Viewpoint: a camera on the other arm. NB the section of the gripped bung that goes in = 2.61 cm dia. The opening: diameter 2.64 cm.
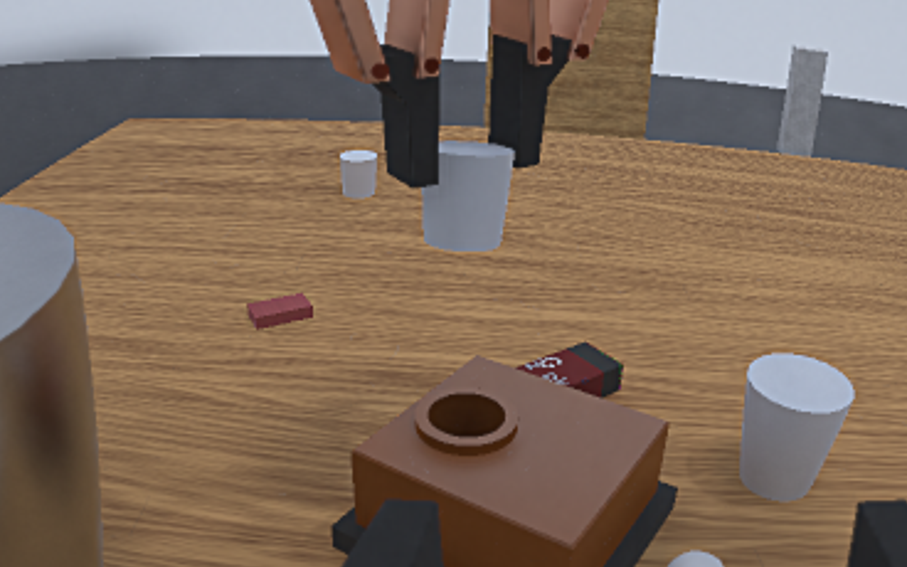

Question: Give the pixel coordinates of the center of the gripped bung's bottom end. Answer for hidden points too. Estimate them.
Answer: (462, 241)
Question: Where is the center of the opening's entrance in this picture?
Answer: (466, 414)
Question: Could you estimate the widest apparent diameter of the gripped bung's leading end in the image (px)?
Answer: 77 px
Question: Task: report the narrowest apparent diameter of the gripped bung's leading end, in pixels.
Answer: 20 px
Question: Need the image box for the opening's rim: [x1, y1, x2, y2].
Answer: [427, 393, 505, 437]
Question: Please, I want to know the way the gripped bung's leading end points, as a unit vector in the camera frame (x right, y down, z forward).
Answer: [-0.08, 0.93, 0.35]
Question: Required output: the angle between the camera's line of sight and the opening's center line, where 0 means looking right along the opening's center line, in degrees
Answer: 55.4°
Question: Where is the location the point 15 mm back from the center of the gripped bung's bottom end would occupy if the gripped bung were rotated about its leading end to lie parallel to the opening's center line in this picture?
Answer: (463, 195)
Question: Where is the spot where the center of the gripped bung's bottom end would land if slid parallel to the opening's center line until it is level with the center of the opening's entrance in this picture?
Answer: (457, 405)
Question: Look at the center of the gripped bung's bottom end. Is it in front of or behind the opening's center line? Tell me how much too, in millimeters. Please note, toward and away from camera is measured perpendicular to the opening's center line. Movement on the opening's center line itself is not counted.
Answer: Behind, 5 mm
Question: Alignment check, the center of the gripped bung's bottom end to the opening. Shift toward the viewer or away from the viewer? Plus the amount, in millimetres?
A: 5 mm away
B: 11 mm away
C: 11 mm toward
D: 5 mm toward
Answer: D
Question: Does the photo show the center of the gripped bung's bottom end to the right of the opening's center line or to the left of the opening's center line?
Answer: Left
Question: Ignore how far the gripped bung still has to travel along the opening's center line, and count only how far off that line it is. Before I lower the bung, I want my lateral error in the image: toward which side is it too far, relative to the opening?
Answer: The left.
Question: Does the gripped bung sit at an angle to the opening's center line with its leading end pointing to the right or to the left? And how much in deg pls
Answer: Left, 1.7°
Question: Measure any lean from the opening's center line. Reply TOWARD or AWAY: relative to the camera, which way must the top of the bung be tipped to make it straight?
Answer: TOWARD
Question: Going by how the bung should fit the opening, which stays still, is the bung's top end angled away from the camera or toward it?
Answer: The top end is angled 7.6 degrees away from the camera.
